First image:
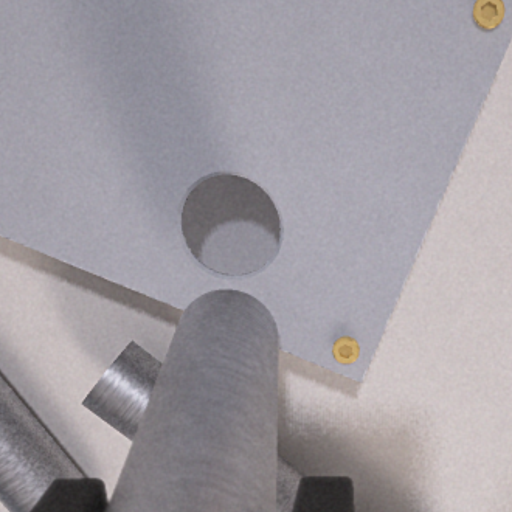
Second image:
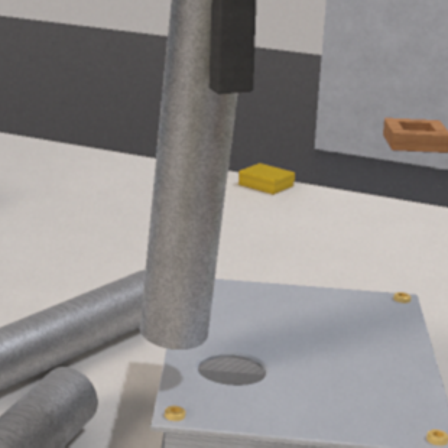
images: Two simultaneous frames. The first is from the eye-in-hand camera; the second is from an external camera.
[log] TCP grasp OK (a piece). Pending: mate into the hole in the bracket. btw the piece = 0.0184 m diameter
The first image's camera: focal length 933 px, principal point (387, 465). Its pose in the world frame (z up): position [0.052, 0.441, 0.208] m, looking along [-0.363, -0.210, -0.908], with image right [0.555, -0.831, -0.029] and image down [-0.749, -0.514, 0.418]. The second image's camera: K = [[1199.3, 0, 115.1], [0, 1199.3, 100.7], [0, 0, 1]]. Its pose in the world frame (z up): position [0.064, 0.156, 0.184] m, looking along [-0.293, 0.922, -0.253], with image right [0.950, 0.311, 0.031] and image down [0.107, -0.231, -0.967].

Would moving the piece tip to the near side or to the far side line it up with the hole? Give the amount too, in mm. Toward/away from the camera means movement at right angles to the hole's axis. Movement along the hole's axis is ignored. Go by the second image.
Far side, 7 mm

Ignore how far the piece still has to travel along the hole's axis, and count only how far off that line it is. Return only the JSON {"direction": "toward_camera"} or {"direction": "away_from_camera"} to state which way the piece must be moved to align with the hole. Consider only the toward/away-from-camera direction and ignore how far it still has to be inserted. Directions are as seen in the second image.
{"direction": "away_from_camera"}

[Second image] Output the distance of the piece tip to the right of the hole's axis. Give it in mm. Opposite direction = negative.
-16

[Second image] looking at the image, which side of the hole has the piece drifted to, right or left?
left

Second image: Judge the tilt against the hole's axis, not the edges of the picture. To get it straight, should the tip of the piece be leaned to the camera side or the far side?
Lean it 6.7° to the camera side.

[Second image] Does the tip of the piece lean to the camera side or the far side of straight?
It leans to the far side, by 6.7°.
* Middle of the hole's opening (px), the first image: (230, 227)
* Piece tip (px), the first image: (228, 339)
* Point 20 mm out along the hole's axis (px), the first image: (208, 249)
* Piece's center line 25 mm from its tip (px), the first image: (219, 384)
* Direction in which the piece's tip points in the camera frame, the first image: [-0.10, -0.41, 0.91]
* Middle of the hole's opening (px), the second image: (231, 367)
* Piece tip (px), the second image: (173, 330)
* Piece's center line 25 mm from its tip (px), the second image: (182, 247)
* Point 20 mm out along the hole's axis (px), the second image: (236, 300)
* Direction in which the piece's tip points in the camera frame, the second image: [-0.08, 0.93, 0.37]
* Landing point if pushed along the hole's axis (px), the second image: (171, 375)
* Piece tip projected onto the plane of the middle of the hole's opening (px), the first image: (240, 319)

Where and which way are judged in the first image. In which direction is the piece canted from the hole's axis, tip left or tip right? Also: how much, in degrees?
Left, 7.4°

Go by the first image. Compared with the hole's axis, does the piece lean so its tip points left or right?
Left
